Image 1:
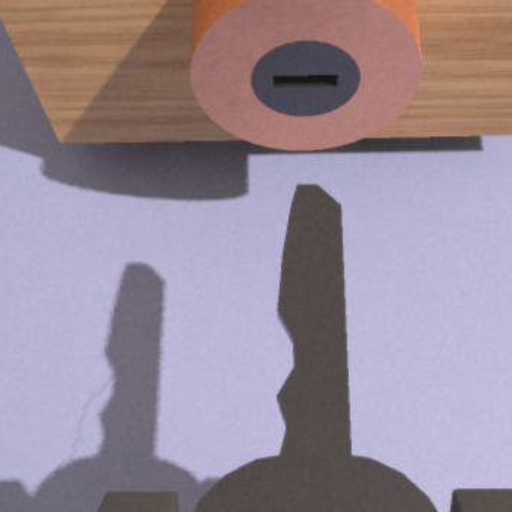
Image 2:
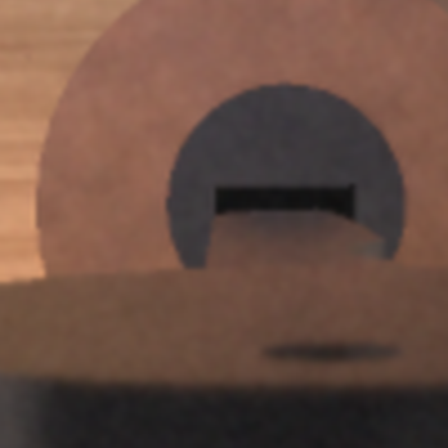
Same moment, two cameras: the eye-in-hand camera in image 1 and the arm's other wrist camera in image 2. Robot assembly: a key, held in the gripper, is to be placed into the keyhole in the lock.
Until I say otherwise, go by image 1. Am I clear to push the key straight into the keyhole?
Yes. It's lined up and straight, so slide it straight in.
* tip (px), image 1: (306,188)
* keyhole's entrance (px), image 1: (305,81)
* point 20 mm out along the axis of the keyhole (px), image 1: (308,217)
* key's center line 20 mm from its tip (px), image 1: (310,343)
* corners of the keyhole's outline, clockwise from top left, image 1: (272,75), (338,74), (337,86), (273,87)
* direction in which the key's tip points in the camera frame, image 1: [0.00, -0.93, 0.36]
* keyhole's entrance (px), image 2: (286,204)
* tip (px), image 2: (293,229)
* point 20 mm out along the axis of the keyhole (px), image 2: (292,235)
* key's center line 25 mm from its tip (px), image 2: (305,284)
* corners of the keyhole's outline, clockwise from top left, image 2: (215,185), (356,184), (357,223), (215,224)
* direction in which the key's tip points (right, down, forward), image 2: [0.02, 0.13, 0.99]
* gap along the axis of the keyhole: 16.0 mm
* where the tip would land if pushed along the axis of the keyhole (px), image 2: (288,204)
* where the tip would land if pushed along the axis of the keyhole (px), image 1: (304,81)
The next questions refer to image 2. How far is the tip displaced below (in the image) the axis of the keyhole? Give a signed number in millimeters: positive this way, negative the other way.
0.0
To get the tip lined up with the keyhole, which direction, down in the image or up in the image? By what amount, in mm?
0.0 mm
